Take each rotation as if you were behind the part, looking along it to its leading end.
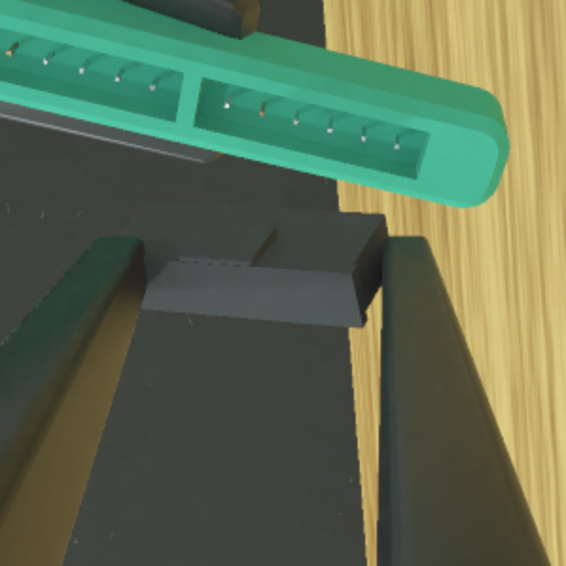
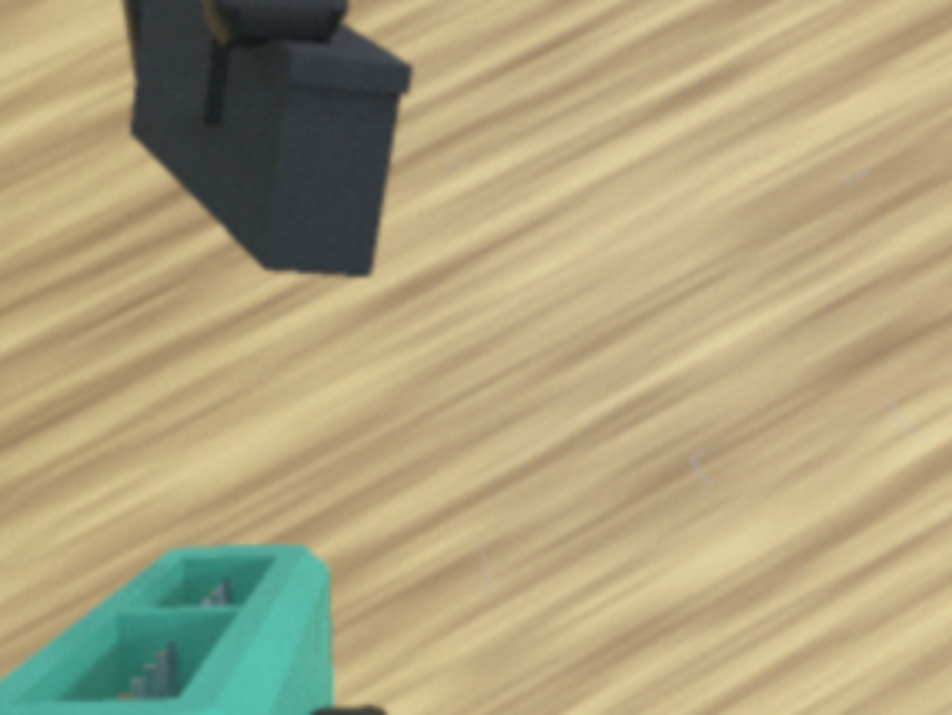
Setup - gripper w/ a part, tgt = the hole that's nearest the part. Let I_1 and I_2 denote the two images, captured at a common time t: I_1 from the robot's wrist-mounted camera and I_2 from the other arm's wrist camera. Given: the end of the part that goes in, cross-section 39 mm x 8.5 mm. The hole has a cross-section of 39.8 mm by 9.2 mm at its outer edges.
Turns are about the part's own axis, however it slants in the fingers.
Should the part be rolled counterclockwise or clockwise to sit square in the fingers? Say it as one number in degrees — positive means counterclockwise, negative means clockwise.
-9
